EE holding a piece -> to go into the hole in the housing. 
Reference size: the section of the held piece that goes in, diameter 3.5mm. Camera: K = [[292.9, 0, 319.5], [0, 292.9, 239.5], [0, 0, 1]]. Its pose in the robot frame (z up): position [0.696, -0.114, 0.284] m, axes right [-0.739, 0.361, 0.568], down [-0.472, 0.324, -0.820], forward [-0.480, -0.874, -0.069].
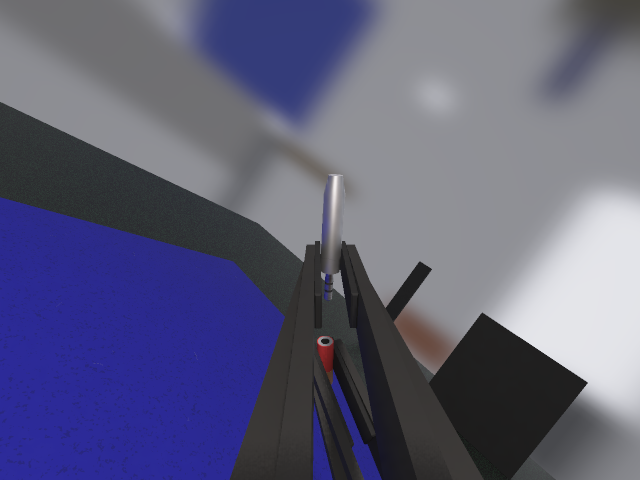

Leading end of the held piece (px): (328, 299)
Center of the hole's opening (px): (325, 341)
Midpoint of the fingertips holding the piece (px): (329, 253)
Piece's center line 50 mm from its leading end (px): (335, 183)
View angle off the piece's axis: 59 deg
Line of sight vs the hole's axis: 51 deg
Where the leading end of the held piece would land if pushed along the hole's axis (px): (327, 342)
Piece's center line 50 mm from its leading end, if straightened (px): (329, 183)

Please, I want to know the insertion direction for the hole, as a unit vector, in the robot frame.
[-0.61, 0.00, -0.79]

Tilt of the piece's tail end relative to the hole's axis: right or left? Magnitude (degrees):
Right, 3 deg

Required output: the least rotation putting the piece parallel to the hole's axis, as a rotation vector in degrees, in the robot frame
[1, 2, -1]

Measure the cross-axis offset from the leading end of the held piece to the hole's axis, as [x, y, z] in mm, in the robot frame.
[0.5, -1.2, -0.4]

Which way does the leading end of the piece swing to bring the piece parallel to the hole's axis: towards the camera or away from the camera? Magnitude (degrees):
0 deg
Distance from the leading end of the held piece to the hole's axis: 1.4 mm
